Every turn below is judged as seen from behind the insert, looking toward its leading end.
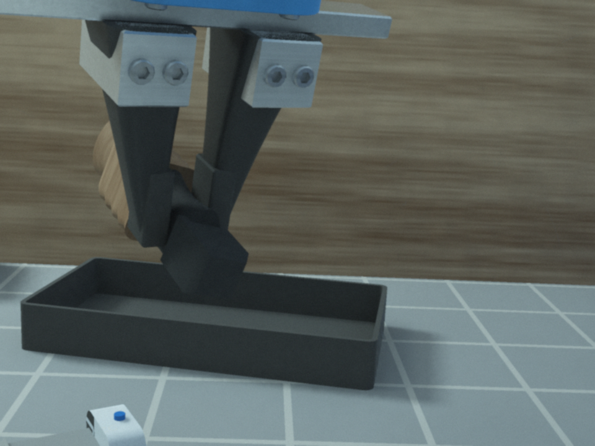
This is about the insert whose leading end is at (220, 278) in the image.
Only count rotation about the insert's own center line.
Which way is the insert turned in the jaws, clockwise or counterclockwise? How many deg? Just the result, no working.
Counterclockwise, 15 degrees
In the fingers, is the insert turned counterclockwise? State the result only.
Yes
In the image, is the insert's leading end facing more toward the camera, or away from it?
Toward
